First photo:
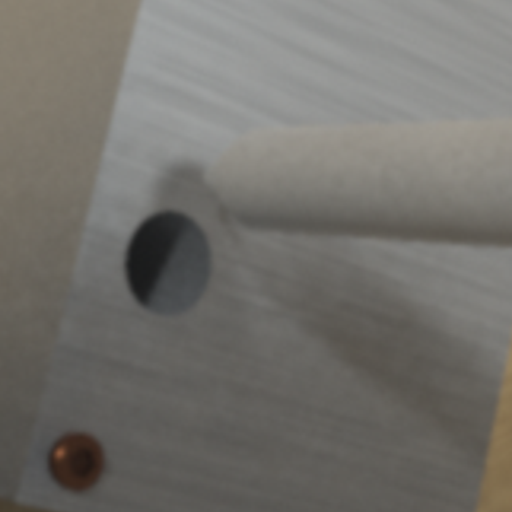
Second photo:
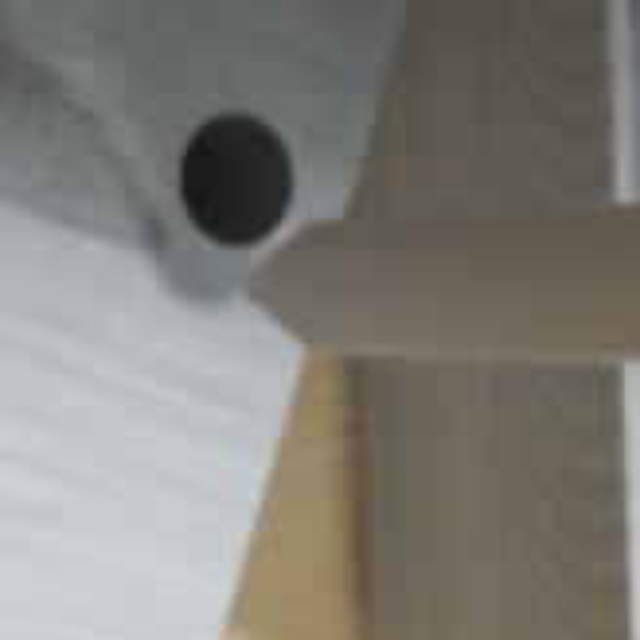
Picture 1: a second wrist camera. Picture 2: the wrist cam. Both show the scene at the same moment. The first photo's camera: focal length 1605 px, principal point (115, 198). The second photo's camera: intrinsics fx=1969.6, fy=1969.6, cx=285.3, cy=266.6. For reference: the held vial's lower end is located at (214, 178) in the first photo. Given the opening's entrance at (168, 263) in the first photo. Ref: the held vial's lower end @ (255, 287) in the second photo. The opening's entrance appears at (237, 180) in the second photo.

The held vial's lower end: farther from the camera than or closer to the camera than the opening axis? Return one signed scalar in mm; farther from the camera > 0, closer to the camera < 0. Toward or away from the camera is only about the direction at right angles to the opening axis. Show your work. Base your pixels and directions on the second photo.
The second photo: leading end at (255, 287), opening at (237, 180)
The first photo: leading end at (214, 178), opening at (168, 263)
Let g be the gap along the axis, d the offset away from the second photo's camera, and s the offset downward in the second photo
s ≈ 8.9 mm
In the second photo it looks 0.9 mm out along the axis: 0.53 g + 0.85 d - 0.04 s = 0.9
In the first photo it looks 4.3 mm out along the axis: 0.58 g - 0.81 d - 0.13 s = 4.3
Solving: g = 6.1 mm, d = -2.3 mm
So: -2.3
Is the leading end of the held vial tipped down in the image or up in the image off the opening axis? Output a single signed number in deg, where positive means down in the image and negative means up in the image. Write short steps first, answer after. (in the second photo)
Leading end at (255, 287)
30 mm back along its center line: (512, 284)
If it were straight, that would be at (487, 290)
The difference has a component of 5.4 px up in the image
At about 14.41 px/mm, that's 5.4 / 14.41 = 0.4 mm
Its rear end leans asin(0.4 / 30) = 1° that way, so its leading end points down in the image
So: 1
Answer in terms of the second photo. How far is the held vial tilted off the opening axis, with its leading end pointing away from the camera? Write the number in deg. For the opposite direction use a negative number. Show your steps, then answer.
If it were straight, the held vial would be seen about 32° from end-on
It's seen about 37° from end-on
Its rear end leans 37 - 32 = 5° farther from the camera, so its leading end points closer to the camera
So: -5
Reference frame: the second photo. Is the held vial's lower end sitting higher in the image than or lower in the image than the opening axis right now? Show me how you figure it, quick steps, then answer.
Leading end at (255, 287), opening at (237, 180)
Gap along the axis ≈ 6.1 mm
Pushed straight in, it lands at (216, 286)
Its miss has a component of 105.6 px down in the image
Scale that way ≈ 11.81 px/mm
Offset = 105.6 / 11.81 = 8.9 mm
So: lower
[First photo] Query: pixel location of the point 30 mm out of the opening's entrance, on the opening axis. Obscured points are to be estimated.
(355, 274)
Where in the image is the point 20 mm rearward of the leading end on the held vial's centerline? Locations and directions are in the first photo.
(327, 180)
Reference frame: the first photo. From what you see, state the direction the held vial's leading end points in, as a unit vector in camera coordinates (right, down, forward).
[-0.48, -0.02, 0.88]
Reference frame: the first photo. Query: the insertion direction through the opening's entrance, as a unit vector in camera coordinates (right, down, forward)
[-0.55, 0.00, 0.84]
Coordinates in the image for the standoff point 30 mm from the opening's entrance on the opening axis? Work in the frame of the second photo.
(455, 165)
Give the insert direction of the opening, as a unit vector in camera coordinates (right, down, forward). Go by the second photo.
[-0.55, 0.00, 0.84]
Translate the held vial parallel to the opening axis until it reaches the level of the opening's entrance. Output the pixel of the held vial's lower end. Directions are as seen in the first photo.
(180, 179)
